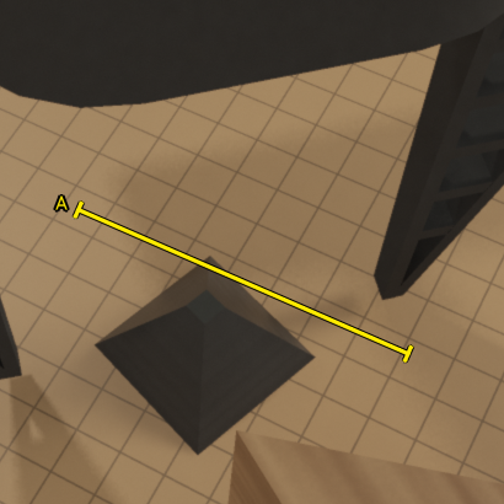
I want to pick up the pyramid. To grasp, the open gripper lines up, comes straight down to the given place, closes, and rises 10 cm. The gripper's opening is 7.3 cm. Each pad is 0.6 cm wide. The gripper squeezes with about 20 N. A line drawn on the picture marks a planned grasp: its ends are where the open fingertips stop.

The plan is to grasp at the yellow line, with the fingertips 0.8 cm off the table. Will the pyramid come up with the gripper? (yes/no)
no
